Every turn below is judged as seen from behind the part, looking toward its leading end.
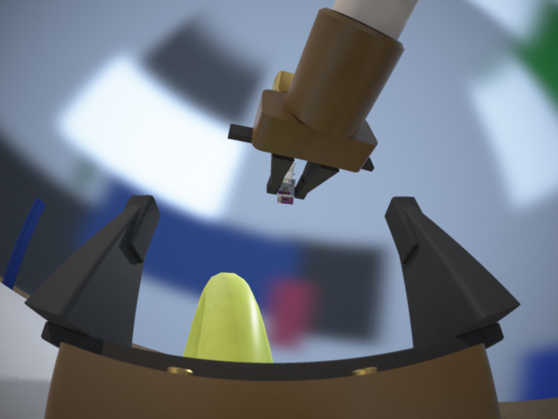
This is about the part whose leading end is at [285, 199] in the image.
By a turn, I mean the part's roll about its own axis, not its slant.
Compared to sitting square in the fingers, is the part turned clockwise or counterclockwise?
Clockwise
